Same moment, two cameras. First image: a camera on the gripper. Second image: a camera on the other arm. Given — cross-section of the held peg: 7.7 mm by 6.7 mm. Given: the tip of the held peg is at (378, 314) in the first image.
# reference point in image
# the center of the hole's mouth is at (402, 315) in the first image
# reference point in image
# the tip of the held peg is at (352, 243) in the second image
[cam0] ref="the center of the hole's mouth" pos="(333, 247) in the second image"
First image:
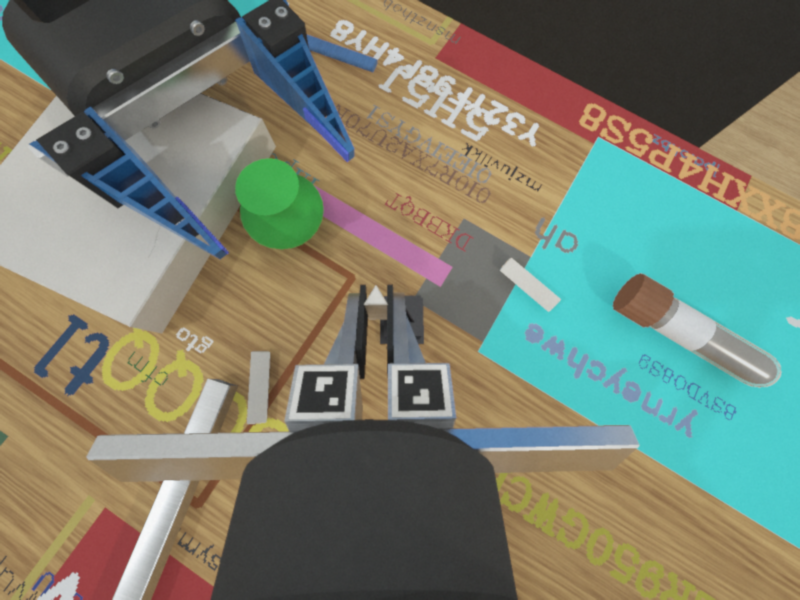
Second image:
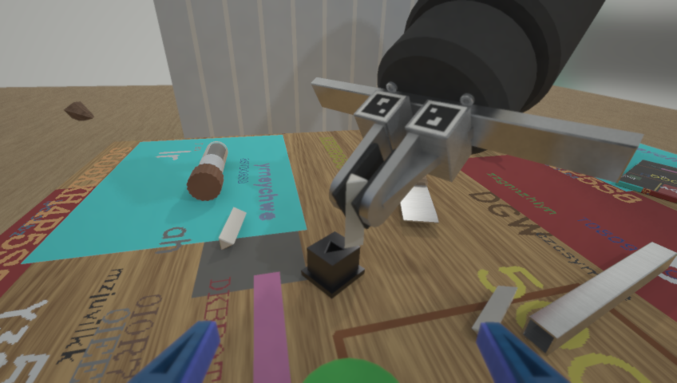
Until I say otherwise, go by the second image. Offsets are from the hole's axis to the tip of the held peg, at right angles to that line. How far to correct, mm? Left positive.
7.6 mm

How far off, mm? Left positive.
-7.6 mm

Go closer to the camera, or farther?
Farther.

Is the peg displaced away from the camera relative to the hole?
No
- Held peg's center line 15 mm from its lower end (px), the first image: (377, 306)
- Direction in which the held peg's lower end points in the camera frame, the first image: [-0.04, 0.26, 0.97]
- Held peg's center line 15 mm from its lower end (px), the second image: (353, 212)
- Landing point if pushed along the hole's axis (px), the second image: (351, 257)
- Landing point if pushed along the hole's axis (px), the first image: (379, 317)
